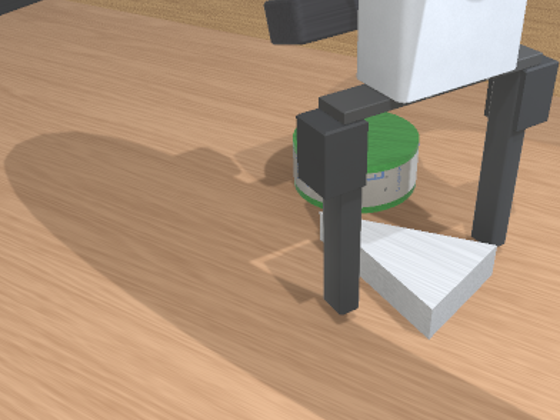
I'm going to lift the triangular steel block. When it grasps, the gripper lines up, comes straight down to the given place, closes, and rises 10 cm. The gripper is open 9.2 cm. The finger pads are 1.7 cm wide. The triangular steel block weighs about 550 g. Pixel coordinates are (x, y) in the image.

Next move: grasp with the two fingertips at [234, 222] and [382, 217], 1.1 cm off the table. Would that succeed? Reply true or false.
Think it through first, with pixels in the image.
Way in: clear.
The fingers overlap it by 1.0 cm from their tips.
They only catch its edge, so the first finger pushes it aside.
Answer: false
